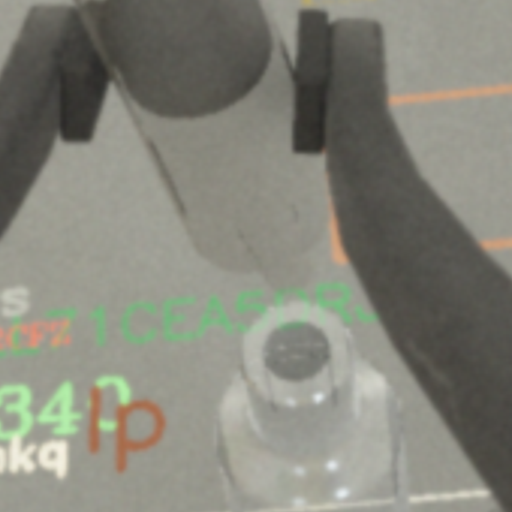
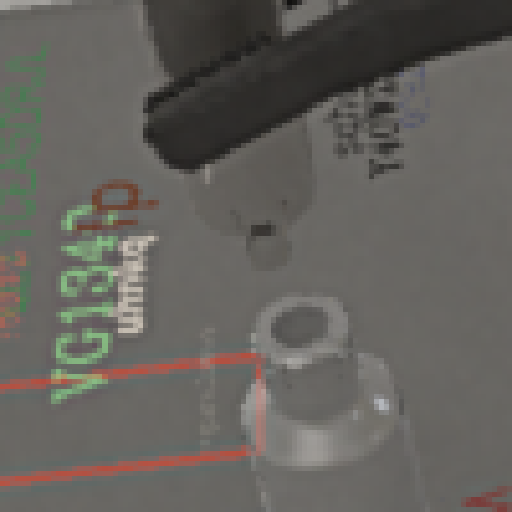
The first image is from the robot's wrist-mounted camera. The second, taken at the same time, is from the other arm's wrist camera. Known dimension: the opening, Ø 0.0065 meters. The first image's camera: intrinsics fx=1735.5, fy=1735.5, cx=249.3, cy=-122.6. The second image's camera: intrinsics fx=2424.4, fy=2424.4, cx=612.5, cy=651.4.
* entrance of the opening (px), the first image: (295, 350)
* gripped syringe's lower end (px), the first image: (289, 274)
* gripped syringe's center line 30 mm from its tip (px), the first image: (205, 76)
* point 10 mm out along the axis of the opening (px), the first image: (286, 290)
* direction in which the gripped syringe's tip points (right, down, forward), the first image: [0.24, 0.68, 0.69]
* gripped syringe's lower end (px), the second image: (269, 256)
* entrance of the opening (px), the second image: (300, 326)
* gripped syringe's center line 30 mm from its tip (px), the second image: (224, 62)
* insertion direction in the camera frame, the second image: [0.08, 0.60, 0.80]
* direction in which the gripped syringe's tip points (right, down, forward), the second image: [0.03, 0.49, 0.87]
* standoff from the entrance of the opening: 1.1 cm
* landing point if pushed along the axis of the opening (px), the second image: (288, 325)
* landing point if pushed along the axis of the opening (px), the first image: (299, 338)
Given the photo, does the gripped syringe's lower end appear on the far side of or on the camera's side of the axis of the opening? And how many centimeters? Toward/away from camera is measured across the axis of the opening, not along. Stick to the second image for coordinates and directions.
far side, 0.1 cm
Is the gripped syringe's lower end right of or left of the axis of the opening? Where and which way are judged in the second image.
left
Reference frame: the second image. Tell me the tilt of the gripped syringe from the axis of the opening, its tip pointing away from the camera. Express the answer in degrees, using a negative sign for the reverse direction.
8
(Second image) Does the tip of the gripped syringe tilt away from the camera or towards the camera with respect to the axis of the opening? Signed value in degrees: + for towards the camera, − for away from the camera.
-8
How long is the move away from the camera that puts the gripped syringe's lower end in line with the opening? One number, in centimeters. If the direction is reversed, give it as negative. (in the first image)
-0.1
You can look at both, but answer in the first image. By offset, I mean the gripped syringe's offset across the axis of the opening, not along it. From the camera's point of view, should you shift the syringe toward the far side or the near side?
The near side
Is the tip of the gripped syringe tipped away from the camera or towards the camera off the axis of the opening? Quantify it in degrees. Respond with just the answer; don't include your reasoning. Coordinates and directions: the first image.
away, 2°
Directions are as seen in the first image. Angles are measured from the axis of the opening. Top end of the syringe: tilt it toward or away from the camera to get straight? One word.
away
